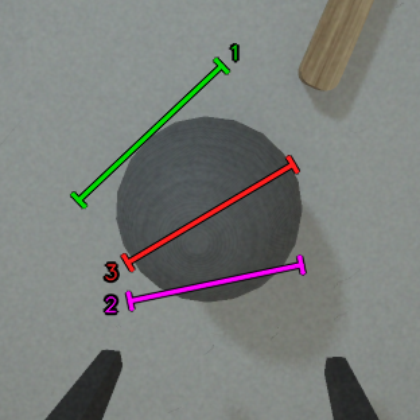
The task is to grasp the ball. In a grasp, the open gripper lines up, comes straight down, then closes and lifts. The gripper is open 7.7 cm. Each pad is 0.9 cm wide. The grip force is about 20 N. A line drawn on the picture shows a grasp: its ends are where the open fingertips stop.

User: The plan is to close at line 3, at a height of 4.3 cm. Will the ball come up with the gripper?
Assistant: Yes
